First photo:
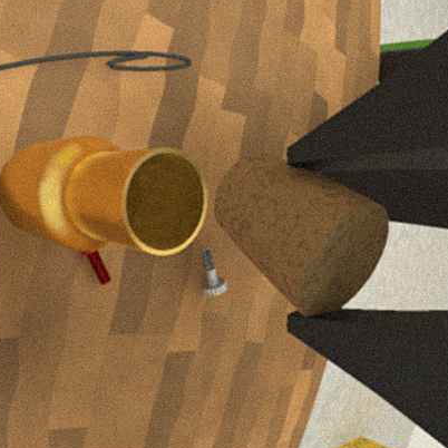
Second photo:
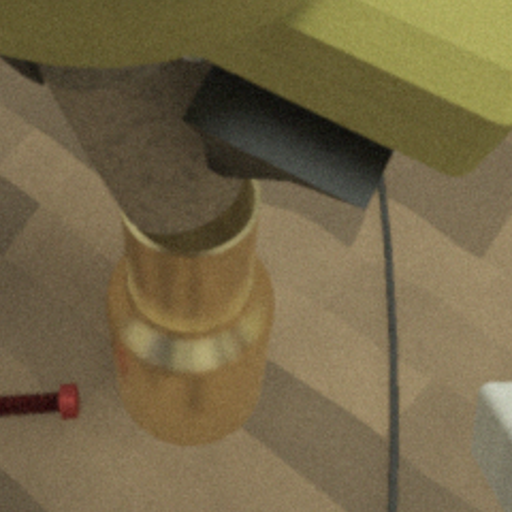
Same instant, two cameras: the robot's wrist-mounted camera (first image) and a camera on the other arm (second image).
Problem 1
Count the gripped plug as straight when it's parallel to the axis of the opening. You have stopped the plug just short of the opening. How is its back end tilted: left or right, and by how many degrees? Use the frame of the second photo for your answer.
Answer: Left, 17°
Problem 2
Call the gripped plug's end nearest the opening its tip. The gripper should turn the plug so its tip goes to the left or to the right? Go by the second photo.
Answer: So the tip goes to the left.
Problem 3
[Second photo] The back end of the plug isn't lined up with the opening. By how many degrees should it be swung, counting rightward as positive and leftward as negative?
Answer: +17°
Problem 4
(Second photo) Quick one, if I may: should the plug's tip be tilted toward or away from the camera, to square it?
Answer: Away
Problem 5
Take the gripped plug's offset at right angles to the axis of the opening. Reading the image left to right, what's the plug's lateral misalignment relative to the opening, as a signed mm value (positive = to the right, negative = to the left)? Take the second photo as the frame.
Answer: -2 mm
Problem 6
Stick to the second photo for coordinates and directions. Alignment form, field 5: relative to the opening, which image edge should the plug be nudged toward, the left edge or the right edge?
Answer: Right edge
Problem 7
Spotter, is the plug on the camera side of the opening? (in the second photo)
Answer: Yes
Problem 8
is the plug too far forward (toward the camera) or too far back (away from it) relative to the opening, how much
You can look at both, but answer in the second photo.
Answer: too far forward, 14 mm
